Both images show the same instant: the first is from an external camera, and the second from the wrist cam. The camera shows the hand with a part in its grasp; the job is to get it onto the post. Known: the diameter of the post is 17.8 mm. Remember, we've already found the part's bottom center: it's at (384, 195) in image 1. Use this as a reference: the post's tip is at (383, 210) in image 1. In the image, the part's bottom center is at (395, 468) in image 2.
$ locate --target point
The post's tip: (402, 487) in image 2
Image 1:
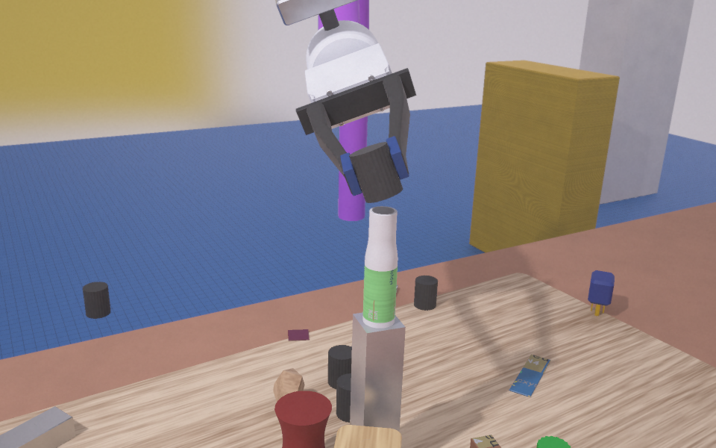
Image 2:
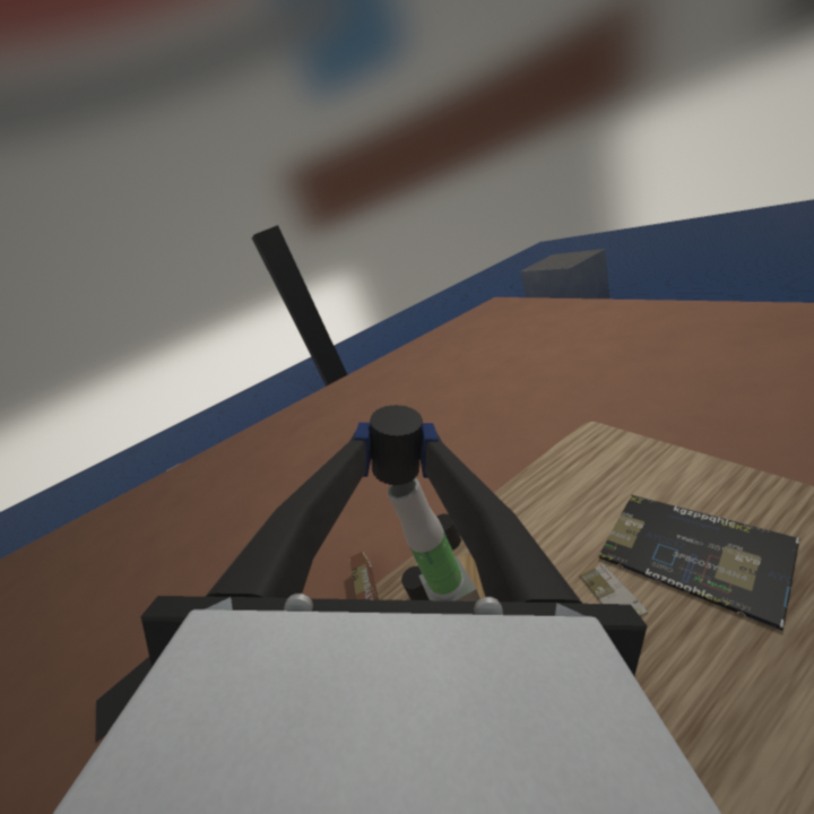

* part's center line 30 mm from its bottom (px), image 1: (368, 151)
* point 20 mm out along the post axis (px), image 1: (384, 180)
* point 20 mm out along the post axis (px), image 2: (389, 458)
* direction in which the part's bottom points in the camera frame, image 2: [-0.01, 0.83, 0.56]
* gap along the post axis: 11.2 mm
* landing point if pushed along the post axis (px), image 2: (402, 483)
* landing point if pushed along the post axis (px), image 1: (383, 211)
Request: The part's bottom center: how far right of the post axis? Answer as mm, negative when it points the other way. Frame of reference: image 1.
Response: 0.2
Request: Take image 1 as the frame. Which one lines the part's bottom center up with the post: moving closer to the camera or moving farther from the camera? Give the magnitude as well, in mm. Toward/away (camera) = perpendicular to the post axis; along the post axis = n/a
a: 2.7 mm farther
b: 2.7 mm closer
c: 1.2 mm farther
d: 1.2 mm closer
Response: a
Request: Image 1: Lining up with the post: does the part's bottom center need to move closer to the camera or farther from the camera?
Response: farther
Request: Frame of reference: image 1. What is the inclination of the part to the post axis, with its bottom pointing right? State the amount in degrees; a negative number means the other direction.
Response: 21
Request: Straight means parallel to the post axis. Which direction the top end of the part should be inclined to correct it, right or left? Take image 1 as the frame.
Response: It should be inclined to the right.
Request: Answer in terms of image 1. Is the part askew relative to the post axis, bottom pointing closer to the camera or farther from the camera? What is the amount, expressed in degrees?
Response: closer, 5°
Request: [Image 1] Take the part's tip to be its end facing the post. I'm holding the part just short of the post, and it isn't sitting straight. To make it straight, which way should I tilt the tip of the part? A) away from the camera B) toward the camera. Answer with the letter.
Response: A
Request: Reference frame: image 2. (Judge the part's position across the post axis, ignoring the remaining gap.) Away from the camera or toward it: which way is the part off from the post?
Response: away
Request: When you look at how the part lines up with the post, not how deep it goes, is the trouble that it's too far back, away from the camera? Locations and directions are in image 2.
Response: Yes
